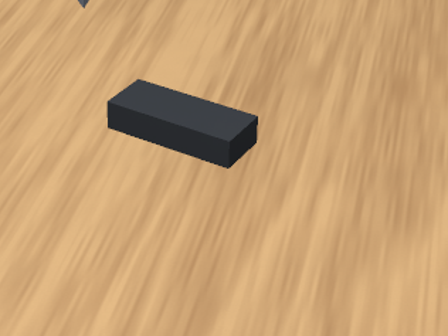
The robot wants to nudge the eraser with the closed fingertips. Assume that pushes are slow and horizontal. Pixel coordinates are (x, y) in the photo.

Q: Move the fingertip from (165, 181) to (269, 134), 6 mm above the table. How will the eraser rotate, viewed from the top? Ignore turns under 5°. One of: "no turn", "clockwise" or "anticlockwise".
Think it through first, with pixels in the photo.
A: In the photo, it goes mostly right.
The center of mass is at (181, 122).
The push's line passes below the center of mass.
Pushing right, below the center of mass, turns it counterclockwise.
Answer: anticlockwise
